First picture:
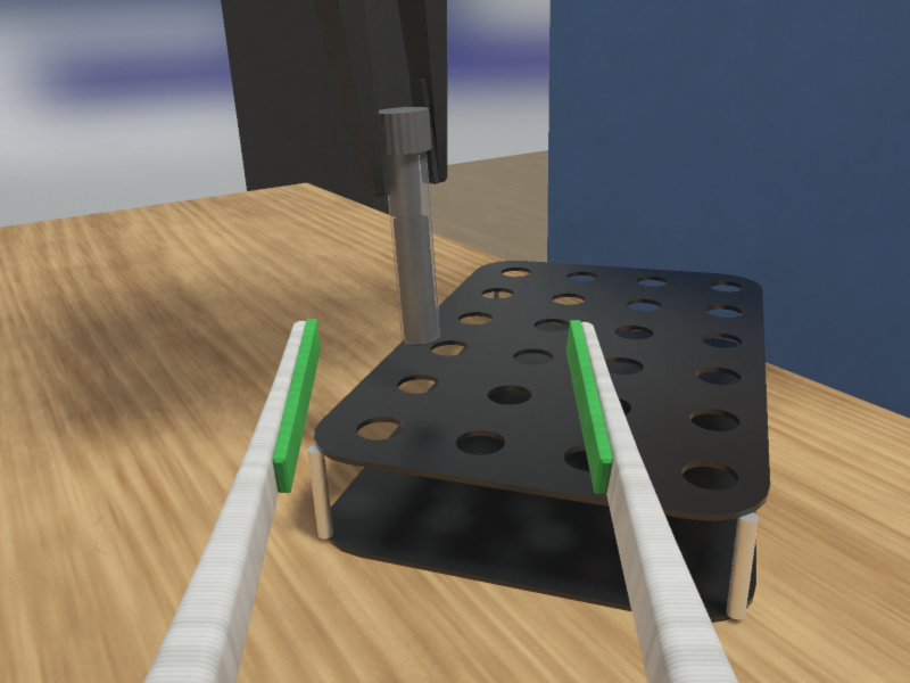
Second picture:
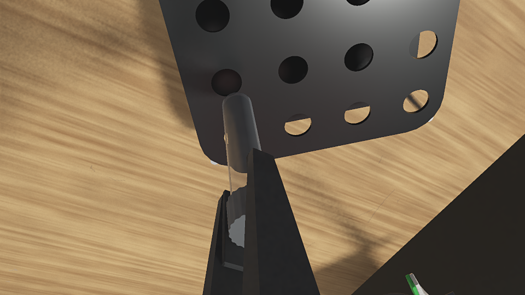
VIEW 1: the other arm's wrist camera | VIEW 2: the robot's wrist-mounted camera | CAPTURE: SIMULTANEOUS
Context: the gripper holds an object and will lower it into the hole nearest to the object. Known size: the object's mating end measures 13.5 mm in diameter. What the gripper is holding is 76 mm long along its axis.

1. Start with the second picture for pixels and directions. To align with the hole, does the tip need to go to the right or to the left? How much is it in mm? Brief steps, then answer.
Tip at [236, 104], hole at [226, 82]
Gap along the axis ≈ 18.5 mm
Pushed straight in, it lands at [232, 85]
Its miss has a component of 5.7 px to the right
Scale that way ≈ 2.02 px/mm
Offset = 5.7 / 2.02 = 2.8 mm
Answer: Left, 2.8 mm
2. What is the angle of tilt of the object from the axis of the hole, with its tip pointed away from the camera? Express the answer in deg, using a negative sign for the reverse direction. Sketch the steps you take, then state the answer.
Tip at [236, 104]
30 mm back along its center line: [242, 142]
If it were straight, that would be at [244, 141]
The difference has a component of 0.4 px further from the camera
At about 2.01 px/mm, that's 0.4 / 2.01 = 0.2 mm
Its rear end leans asin(0.2 / 30) = 0° that way
Answer: 0
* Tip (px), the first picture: [421, 339]
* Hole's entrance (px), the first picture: [418, 383]
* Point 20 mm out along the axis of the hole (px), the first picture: [415, 331]
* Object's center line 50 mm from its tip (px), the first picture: [408, 195]
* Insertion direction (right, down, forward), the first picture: [0.03, 0.92, 0.38]
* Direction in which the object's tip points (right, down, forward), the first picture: [0.06, 0.92, 0.38]
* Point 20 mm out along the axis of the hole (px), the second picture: [230, 103]
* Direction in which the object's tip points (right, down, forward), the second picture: [-0.13, -0.60, 0.79]
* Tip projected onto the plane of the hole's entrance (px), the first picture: [423, 387]
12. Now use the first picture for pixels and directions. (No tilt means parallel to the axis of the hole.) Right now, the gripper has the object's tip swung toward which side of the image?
Right
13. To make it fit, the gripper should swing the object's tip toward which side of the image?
Left
